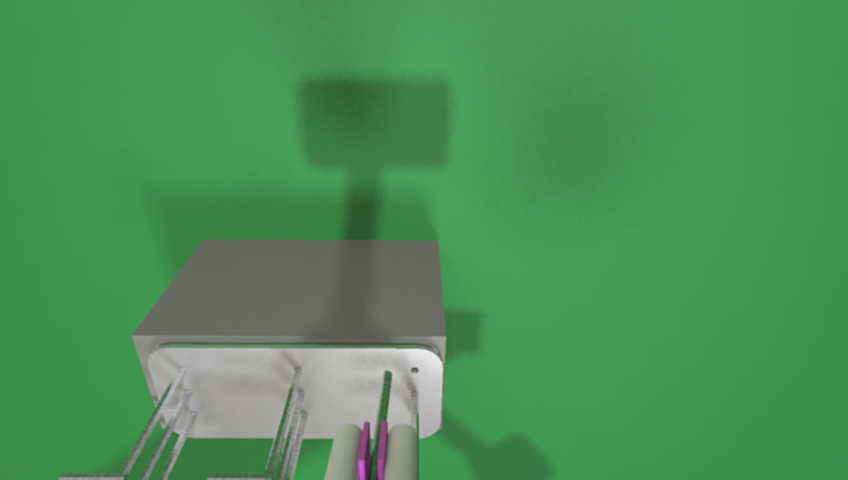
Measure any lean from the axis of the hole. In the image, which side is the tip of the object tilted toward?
Right
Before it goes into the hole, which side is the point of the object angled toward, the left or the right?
It's angled toward the right.
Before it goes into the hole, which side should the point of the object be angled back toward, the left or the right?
It should be angled back toward the left.
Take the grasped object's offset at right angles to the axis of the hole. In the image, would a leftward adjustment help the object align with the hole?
No
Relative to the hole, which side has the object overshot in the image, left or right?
Left
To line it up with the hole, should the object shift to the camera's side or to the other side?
the other side
